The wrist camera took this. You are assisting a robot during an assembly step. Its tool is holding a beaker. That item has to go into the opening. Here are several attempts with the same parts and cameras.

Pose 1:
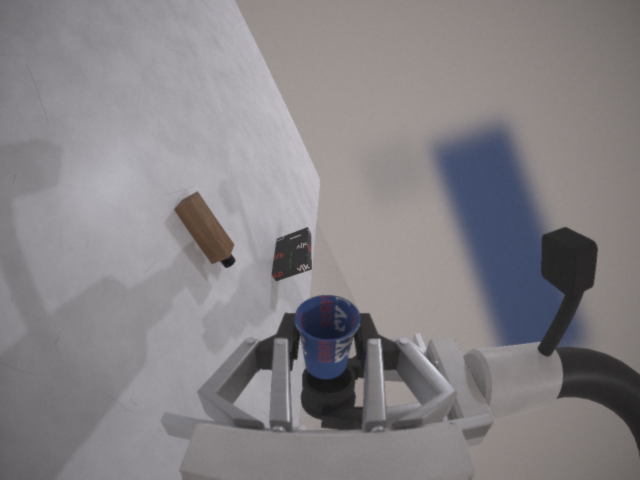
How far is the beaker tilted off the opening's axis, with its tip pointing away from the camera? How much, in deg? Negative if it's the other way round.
12

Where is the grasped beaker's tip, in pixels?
[325, 362]

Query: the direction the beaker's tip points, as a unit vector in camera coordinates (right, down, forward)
[-0.01, 0.86, 0.51]

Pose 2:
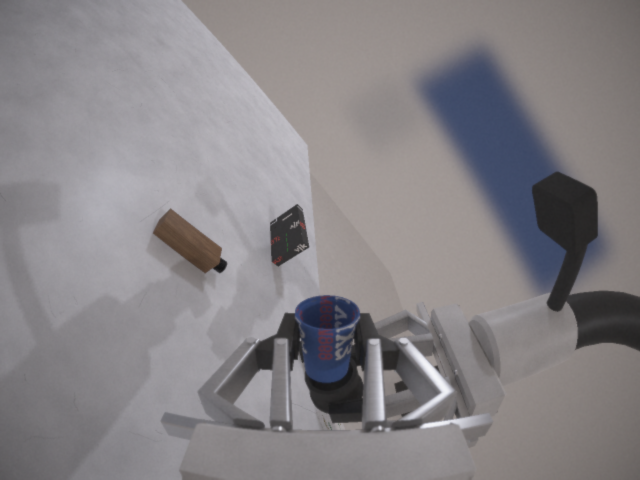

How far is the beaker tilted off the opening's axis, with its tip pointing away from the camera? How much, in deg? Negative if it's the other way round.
-5

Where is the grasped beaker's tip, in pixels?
[326, 367]

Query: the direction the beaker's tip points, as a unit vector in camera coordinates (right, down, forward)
[0.00, 0.95, 0.32]

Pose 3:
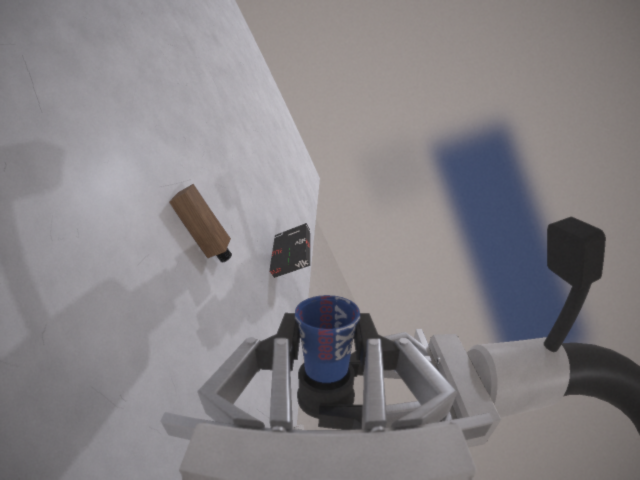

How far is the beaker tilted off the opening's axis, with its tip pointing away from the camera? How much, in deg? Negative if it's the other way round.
0

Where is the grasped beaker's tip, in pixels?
[326, 367]

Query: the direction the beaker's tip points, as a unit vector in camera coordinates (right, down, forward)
[0.00, 0.95, 0.32]

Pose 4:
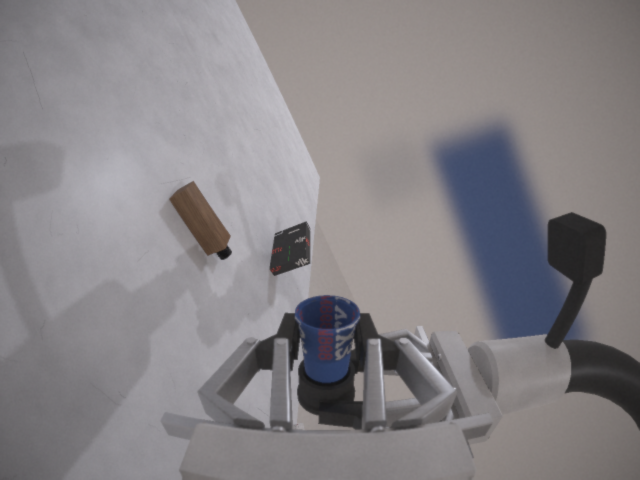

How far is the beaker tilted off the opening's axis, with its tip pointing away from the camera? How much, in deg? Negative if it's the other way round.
0

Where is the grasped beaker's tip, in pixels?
[326, 367]

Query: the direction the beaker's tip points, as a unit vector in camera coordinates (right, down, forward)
[0.00, 0.95, 0.32]

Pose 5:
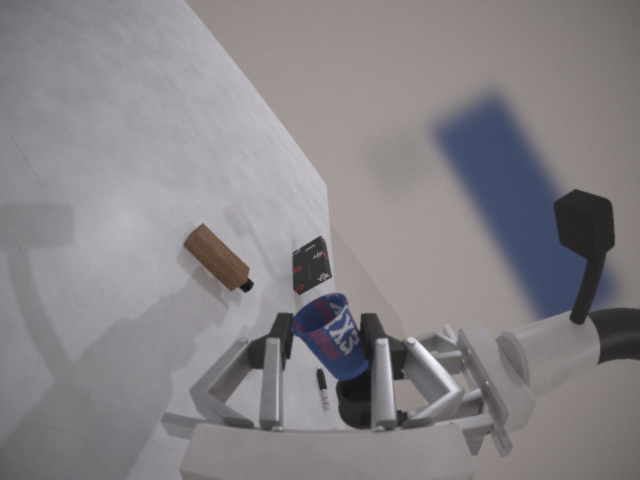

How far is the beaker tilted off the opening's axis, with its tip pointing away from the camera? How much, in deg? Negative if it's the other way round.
-2

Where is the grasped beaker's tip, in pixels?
[350, 363]

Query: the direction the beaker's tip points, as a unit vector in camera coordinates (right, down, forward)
[0.48, 0.84, 0.25]

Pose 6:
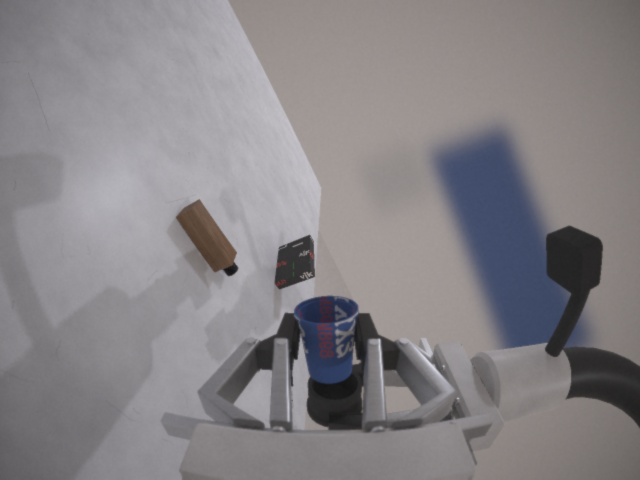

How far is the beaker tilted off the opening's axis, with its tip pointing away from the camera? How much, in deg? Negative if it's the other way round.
-4

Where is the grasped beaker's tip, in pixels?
[330, 369]

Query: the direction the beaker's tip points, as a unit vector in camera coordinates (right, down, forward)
[0.07, 0.97, 0.22]

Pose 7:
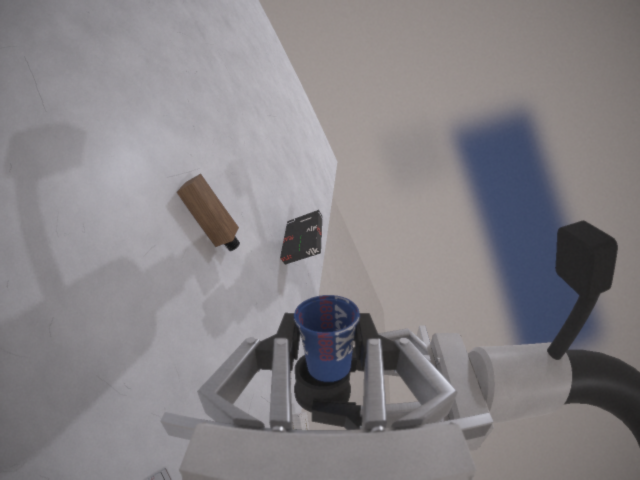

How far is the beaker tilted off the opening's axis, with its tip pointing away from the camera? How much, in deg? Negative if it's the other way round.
0

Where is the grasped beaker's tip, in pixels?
[329, 366]

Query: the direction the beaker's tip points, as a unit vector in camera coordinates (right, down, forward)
[0.05, 0.92, 0.38]

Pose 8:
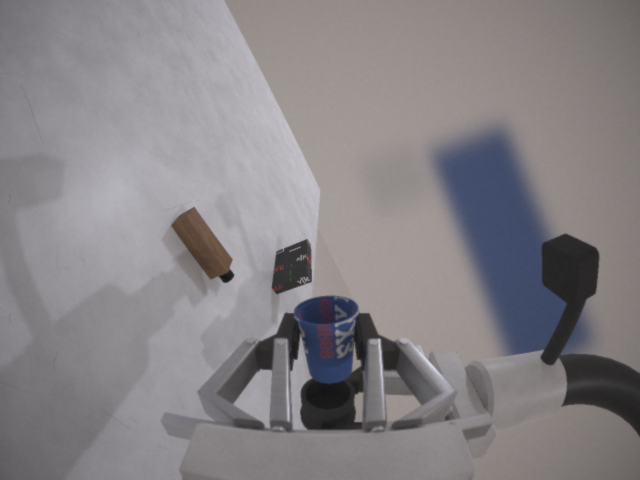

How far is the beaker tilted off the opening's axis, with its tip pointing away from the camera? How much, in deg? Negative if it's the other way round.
-3

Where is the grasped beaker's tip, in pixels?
[330, 369]

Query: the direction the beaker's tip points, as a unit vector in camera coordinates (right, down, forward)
[0.07, 0.97, 0.23]
